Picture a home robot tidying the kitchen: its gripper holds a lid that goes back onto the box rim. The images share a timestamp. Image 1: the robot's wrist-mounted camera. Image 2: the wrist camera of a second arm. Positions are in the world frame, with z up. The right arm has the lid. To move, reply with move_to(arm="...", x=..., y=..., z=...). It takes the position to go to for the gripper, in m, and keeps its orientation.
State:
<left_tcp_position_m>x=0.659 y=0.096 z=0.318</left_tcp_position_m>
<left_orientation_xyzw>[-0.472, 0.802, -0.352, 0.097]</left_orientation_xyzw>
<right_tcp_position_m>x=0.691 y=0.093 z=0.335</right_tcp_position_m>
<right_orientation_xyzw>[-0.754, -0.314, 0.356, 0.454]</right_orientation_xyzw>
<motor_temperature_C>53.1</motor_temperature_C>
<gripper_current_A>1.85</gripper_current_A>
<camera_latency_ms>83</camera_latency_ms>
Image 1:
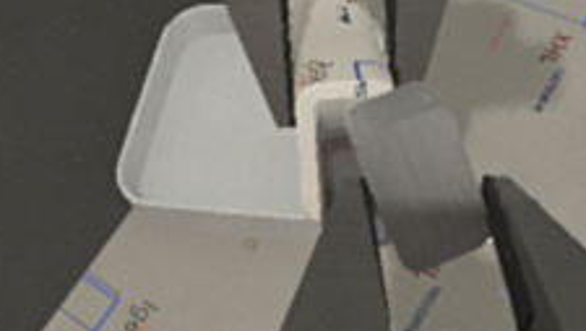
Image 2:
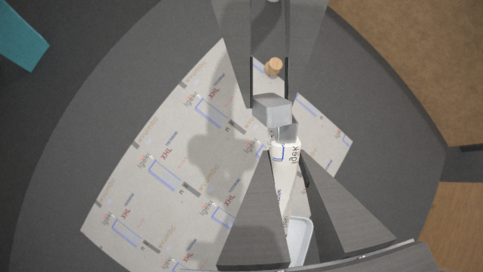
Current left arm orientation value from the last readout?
[-0.472, 0.802, -0.352, 0.097]

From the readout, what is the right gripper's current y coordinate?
0.093 m
